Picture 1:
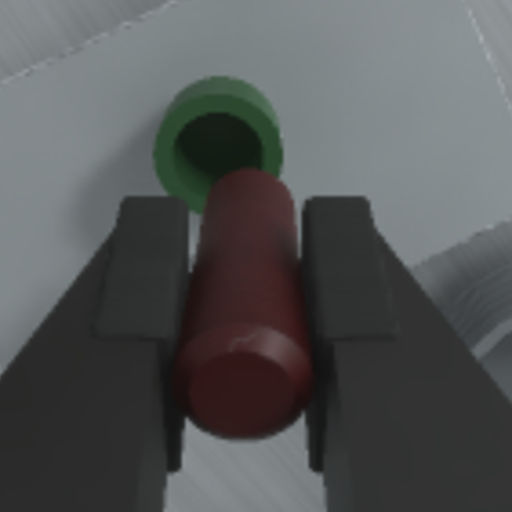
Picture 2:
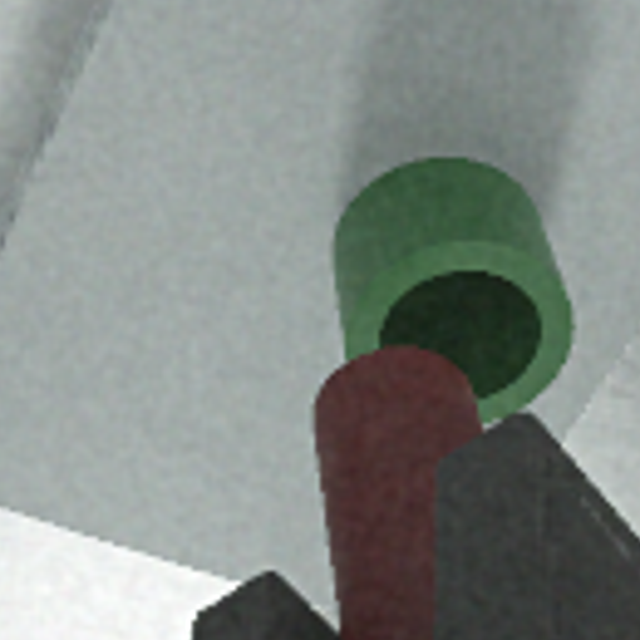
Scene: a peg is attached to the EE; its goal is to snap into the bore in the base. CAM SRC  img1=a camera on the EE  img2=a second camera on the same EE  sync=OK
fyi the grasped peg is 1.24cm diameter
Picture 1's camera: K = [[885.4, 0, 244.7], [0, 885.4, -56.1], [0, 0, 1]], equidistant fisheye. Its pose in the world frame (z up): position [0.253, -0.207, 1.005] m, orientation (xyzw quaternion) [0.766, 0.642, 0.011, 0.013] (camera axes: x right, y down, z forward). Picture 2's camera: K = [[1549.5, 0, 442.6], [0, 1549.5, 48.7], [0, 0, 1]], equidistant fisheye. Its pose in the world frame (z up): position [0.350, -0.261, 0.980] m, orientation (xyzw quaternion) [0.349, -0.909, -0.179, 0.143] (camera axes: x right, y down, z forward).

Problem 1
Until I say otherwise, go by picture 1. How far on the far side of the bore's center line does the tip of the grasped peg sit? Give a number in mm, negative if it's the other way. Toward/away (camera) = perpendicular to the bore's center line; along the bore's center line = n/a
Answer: 5

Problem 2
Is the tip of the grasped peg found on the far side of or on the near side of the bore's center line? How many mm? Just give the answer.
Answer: far side, 5 mm

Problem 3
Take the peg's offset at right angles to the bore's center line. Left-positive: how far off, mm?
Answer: -5 mm

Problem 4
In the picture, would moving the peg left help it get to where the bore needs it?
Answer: Yes

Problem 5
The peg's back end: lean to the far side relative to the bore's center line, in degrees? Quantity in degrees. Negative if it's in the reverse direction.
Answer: 0.2

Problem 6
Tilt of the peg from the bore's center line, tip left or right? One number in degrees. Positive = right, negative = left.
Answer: 1.0
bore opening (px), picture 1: [218, 156]
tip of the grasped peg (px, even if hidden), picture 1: [249, 207]
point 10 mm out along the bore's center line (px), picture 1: [215, 176]
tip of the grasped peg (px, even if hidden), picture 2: [391, 399]
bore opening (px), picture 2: [460, 339]
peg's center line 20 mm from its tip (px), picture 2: [428, 579]
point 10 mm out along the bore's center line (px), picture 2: [479, 414]
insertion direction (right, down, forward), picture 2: [-0.13, -0.42, 0.90]
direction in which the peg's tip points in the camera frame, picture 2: [-0.15, -0.41, 0.90]
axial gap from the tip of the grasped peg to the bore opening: 9 mm
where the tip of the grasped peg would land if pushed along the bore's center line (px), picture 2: [379, 333]
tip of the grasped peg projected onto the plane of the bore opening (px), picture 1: [249, 188]
